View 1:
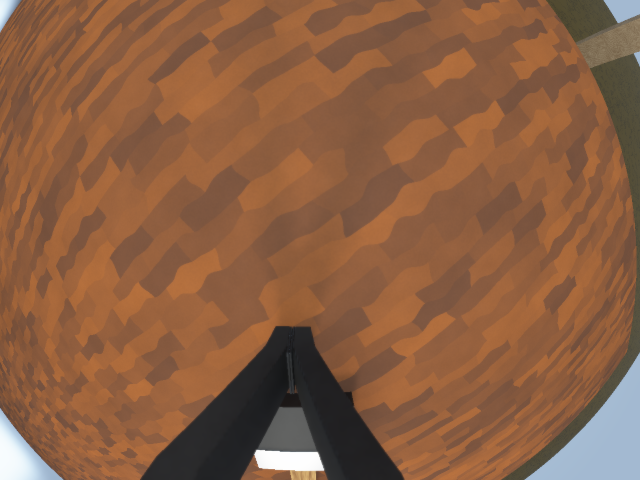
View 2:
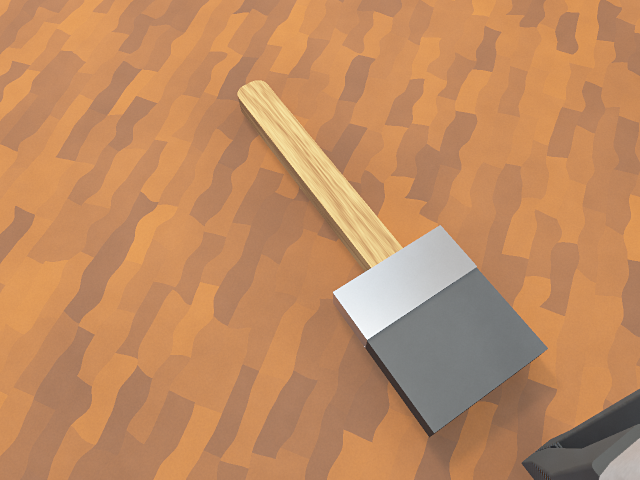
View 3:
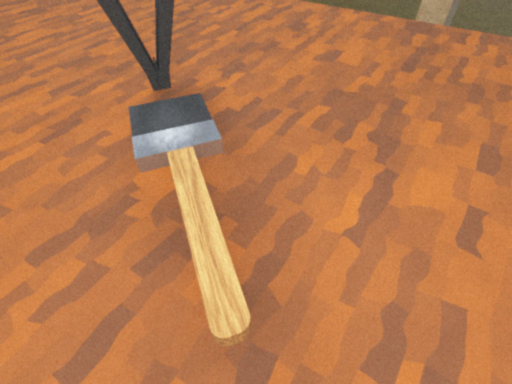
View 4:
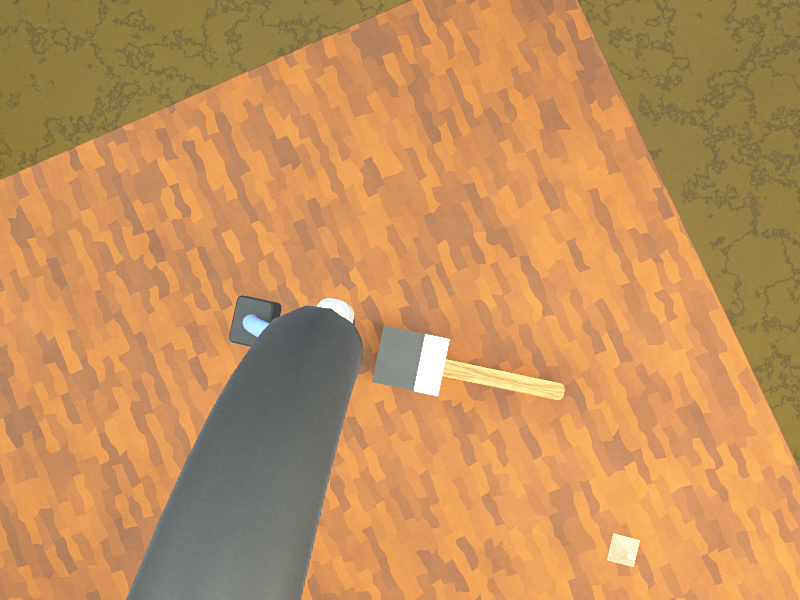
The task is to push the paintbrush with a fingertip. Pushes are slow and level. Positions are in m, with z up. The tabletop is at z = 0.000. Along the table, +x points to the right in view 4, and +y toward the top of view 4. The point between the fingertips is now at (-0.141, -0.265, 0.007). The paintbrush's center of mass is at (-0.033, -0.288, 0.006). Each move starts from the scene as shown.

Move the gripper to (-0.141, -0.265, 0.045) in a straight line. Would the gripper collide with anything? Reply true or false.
false

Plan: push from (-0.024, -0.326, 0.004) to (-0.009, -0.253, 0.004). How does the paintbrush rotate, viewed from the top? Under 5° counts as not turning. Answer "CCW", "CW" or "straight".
CCW

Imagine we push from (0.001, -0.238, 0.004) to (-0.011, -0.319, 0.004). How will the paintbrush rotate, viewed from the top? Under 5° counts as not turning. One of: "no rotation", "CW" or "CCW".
CW

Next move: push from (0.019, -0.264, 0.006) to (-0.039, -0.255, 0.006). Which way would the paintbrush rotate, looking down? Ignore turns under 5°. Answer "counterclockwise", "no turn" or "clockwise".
counterclockwise

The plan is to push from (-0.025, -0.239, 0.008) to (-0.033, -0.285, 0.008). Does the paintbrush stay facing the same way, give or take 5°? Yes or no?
Yes

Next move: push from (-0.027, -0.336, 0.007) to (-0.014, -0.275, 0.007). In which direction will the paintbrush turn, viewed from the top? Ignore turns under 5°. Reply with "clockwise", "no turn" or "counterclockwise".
counterclockwise

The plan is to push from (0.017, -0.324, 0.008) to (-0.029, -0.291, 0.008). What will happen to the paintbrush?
It slides, and turns counterclockwise by about 5° (seen from above).
